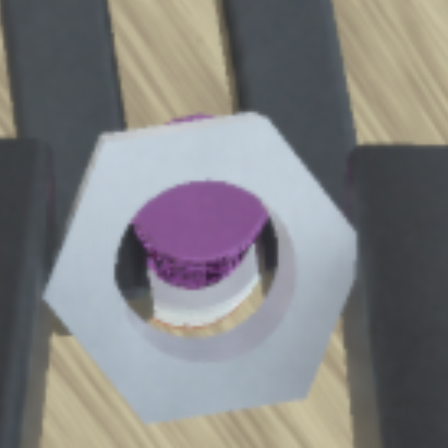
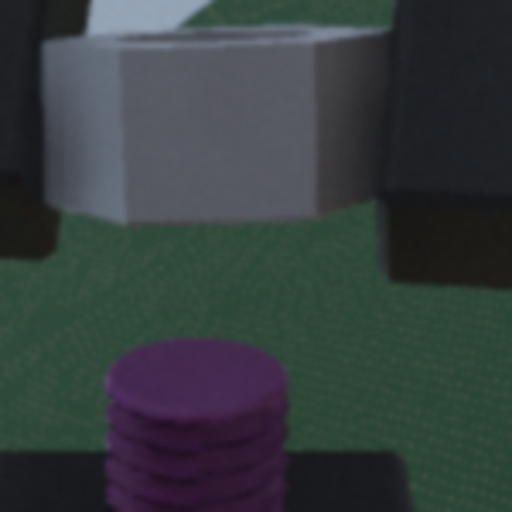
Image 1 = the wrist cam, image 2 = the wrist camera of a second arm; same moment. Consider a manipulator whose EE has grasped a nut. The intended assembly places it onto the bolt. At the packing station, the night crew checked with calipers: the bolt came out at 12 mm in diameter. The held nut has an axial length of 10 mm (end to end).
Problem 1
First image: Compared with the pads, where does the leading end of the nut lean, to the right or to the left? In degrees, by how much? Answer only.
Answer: left, 4°

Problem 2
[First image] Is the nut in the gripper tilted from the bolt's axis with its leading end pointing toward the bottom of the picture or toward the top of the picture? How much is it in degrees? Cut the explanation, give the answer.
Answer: up, 11°

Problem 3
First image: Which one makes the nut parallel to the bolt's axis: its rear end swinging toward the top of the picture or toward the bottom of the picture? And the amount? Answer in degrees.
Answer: up, 11°

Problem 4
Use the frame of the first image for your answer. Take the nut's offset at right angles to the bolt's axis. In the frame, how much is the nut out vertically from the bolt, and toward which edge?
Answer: 5.8 mm, toward the bottom edge

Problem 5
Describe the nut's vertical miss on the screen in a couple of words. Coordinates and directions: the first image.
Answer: Too far down

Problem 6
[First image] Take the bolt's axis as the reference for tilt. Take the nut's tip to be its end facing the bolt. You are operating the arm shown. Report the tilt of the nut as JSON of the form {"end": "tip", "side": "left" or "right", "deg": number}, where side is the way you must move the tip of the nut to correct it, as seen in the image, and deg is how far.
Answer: {"end": "tip", "side": "right", "deg": 4}

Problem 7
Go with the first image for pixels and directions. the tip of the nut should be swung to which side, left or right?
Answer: right
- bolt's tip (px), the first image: (198, 187)
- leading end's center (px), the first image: (194, 253)
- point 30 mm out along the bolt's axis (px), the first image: (205, 135)
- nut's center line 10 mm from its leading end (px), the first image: (205, 271)
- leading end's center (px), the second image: (217, 201)
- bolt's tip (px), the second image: (197, 371)
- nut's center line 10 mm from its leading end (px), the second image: (213, 39)
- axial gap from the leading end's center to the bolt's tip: 9.3 mm
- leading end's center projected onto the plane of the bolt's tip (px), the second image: (215, 335)
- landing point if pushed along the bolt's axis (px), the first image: (193, 262)

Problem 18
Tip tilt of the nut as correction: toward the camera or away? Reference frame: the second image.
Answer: As correction, the tip should be tilted 11° away from the camera.

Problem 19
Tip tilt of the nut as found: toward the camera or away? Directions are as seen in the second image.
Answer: As found, the tip is tilted 11° toward the camera.
